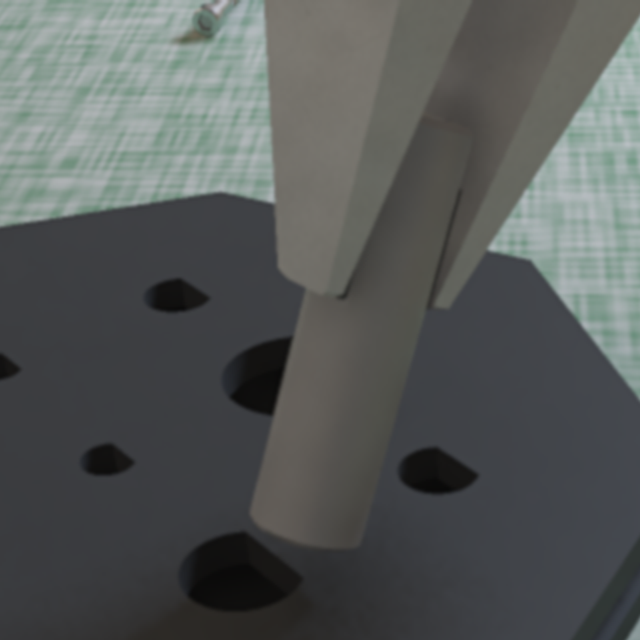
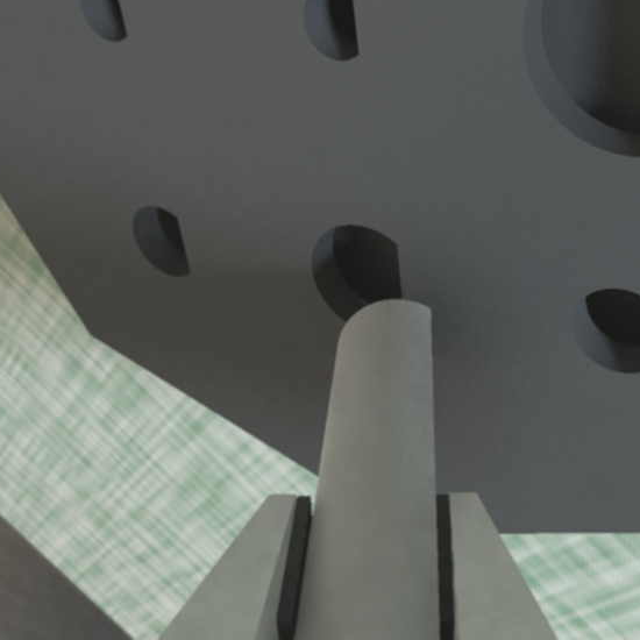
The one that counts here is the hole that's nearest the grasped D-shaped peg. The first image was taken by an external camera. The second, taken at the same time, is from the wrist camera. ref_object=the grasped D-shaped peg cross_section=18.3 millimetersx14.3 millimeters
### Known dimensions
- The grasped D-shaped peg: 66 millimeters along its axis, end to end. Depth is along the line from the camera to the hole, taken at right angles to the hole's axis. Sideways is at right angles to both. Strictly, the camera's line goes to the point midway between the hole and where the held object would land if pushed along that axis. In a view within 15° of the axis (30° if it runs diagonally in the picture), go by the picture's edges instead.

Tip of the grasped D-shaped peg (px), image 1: [305, 531]
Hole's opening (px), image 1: [242, 570]
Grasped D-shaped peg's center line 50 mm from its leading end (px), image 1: [388, 219]
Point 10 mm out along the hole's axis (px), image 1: [236, 520]
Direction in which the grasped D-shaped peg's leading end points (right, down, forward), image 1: [-0.26, 0.91, 0.32]
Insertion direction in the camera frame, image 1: [0.03, 0.77, 0.64]
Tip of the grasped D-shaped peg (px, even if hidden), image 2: [397, 347]
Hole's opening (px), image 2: [366, 281]
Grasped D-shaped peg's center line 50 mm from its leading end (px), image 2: [388, 593]
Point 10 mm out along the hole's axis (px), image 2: [335, 314]
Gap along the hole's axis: 7.0 mm
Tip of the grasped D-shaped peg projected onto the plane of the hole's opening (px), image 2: [416, 323]
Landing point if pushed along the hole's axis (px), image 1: [308, 566]

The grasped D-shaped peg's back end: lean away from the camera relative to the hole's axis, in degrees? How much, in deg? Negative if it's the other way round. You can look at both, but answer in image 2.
-20

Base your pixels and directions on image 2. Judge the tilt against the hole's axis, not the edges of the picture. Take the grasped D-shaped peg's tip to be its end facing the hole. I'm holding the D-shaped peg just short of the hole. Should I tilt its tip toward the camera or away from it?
Toward the camera.

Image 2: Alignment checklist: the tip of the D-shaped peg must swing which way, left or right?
right

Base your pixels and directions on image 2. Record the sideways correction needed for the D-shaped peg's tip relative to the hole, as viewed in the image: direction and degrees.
Right, 17°

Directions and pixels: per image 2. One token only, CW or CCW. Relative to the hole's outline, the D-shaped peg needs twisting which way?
CCW
